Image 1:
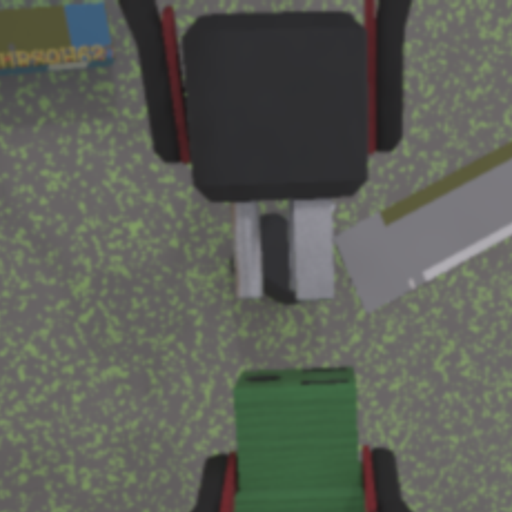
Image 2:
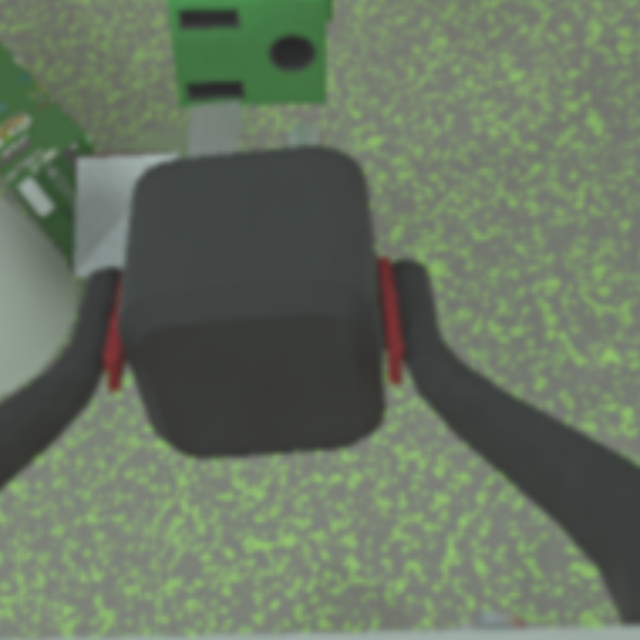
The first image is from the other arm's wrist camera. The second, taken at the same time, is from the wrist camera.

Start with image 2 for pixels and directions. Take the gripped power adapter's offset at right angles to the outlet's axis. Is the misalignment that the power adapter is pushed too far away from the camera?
Yes

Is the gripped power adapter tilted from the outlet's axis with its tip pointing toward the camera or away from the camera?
away
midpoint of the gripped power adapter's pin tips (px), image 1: [282, 297]
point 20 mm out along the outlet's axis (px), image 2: [248, 158]
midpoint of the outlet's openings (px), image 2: [249, 54]
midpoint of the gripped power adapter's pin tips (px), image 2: [262, 139]
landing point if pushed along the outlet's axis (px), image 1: [287, 374]
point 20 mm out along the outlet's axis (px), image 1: [290, 261]

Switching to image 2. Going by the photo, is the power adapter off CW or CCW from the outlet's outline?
It's off 6.3° CCW.

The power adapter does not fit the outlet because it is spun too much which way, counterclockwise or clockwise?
counterclockwise
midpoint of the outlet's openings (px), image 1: [296, 376]
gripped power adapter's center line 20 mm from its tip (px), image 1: [277, 176]
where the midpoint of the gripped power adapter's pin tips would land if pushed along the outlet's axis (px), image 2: [263, 68]

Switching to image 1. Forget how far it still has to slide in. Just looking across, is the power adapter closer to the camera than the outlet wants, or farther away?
farther away

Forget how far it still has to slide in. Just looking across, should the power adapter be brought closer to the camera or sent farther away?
closer
